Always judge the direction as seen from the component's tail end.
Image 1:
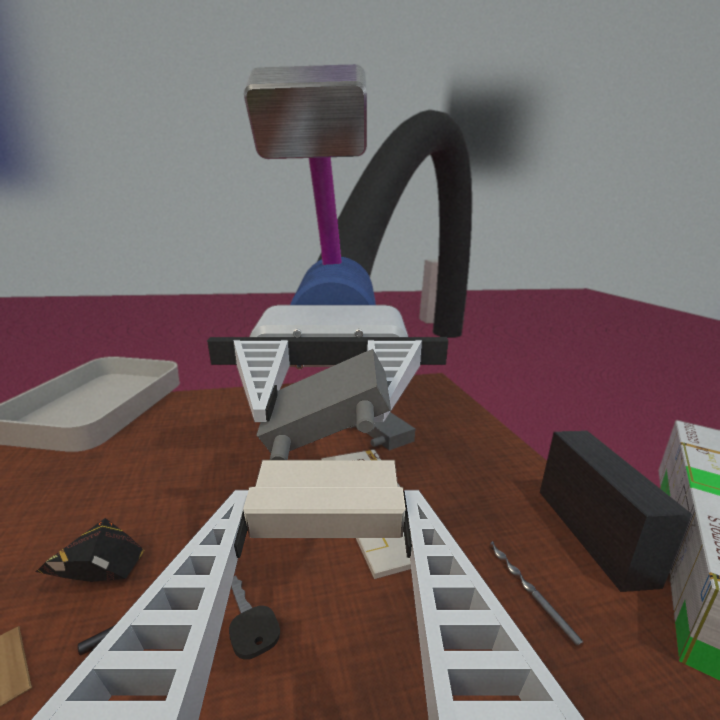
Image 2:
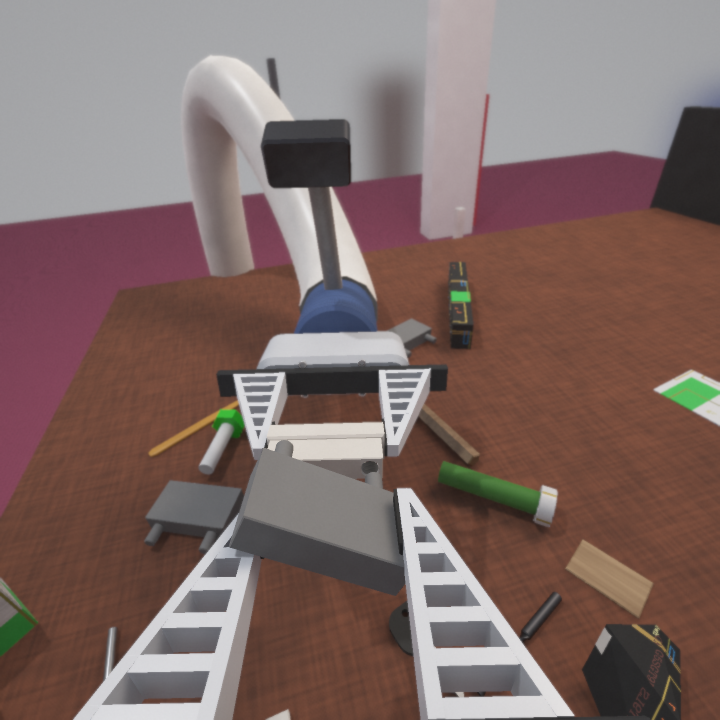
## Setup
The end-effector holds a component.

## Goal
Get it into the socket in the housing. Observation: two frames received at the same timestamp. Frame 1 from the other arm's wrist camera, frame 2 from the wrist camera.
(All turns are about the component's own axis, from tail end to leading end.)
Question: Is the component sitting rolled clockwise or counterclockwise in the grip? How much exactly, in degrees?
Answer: Clockwise, 26.5 degrees

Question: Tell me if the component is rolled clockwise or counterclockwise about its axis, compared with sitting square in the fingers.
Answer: Clockwise

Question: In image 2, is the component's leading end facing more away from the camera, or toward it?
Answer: Away
